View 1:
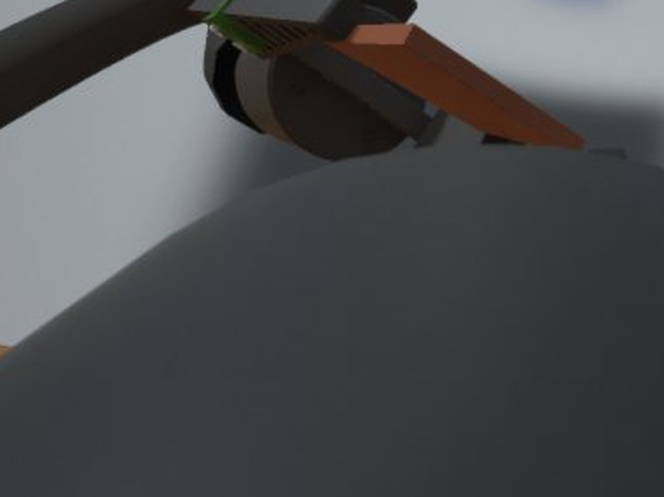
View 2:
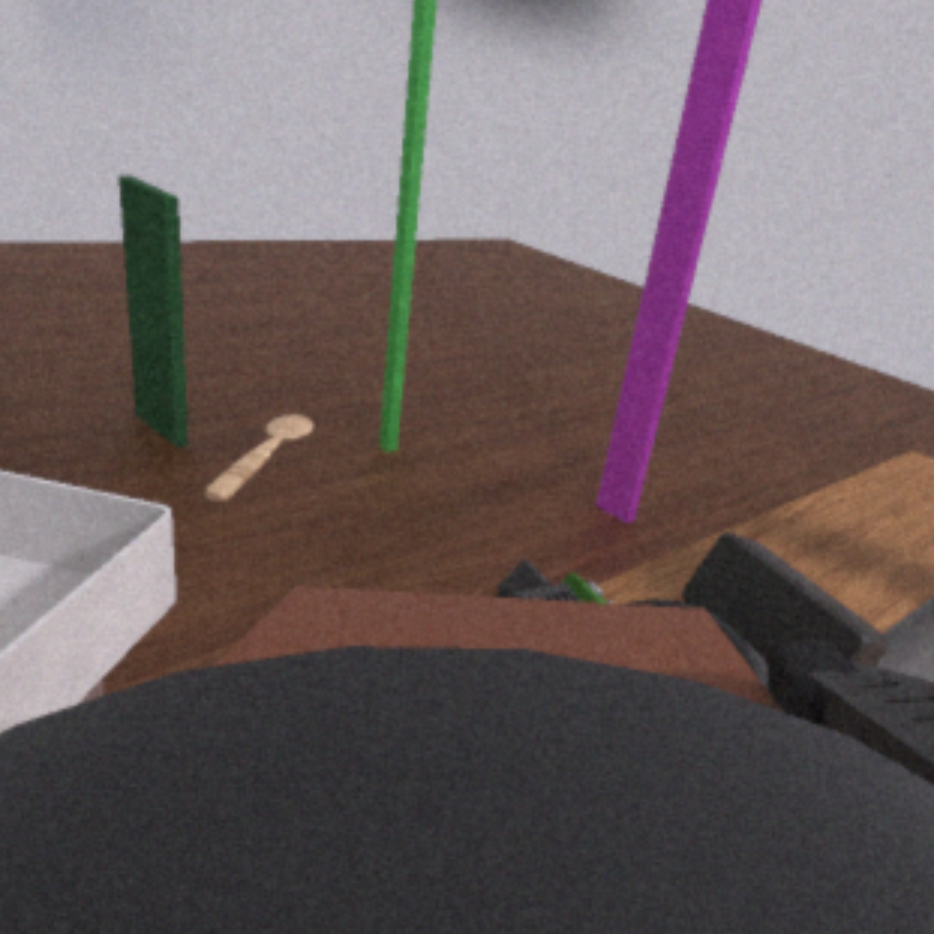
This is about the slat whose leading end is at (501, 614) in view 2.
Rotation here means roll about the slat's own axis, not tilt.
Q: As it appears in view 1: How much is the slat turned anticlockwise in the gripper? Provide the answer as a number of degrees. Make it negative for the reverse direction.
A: 7.3

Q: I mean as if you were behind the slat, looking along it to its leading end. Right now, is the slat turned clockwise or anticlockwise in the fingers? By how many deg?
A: 7.3° clockwise

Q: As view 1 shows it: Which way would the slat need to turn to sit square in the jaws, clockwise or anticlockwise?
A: Clockwise

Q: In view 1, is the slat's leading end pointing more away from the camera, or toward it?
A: Toward
